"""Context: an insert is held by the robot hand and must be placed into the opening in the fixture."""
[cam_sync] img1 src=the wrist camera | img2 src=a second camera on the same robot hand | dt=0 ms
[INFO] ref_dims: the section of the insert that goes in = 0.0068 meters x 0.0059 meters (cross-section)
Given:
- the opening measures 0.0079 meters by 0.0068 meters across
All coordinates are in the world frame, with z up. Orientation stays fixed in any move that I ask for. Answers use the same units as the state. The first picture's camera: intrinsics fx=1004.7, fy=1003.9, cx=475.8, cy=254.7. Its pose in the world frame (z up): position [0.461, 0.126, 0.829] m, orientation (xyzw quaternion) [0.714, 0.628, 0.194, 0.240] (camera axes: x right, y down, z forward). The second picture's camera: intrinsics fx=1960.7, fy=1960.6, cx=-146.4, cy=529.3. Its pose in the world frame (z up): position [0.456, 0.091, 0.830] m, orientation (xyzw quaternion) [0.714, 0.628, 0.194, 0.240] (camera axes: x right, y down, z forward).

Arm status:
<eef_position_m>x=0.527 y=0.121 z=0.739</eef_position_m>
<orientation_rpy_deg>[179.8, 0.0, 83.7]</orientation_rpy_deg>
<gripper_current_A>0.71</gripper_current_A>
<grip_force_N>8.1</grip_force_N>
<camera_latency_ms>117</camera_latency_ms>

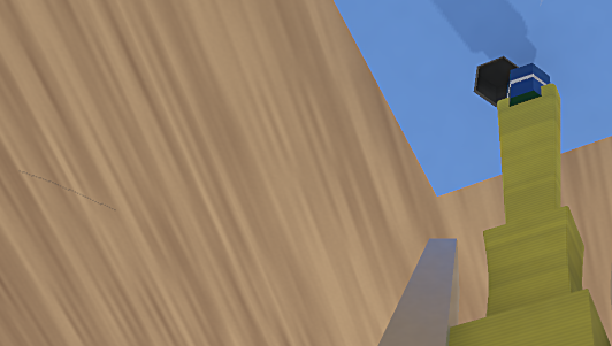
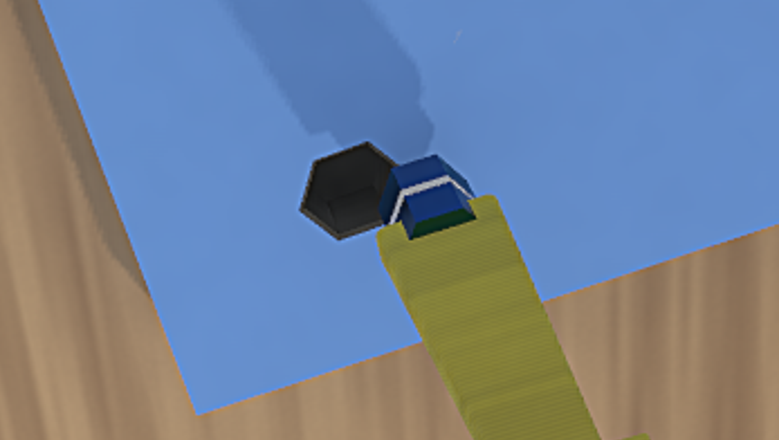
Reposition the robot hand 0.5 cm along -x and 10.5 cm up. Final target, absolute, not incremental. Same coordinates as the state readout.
x=0.522 y=0.121 z=0.844
